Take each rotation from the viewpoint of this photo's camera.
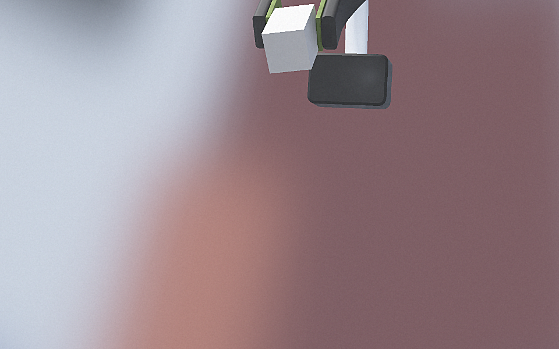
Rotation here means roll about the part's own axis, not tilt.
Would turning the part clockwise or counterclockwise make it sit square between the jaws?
clockwise
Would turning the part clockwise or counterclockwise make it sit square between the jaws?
clockwise
